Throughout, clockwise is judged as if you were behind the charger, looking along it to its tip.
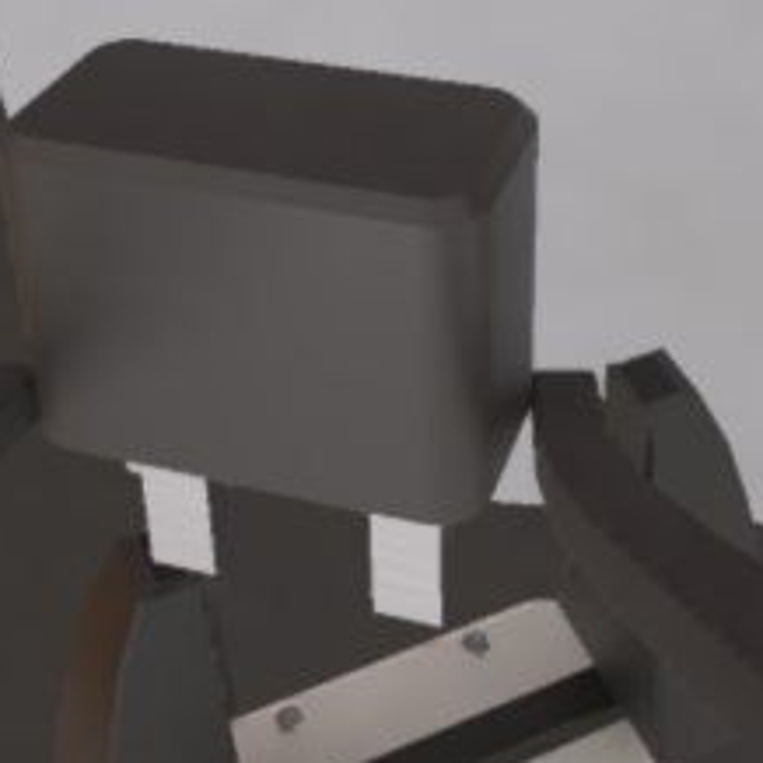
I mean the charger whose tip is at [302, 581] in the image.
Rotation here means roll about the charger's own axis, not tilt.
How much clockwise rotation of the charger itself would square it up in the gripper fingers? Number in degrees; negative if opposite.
-15.8
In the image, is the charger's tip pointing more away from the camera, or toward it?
away
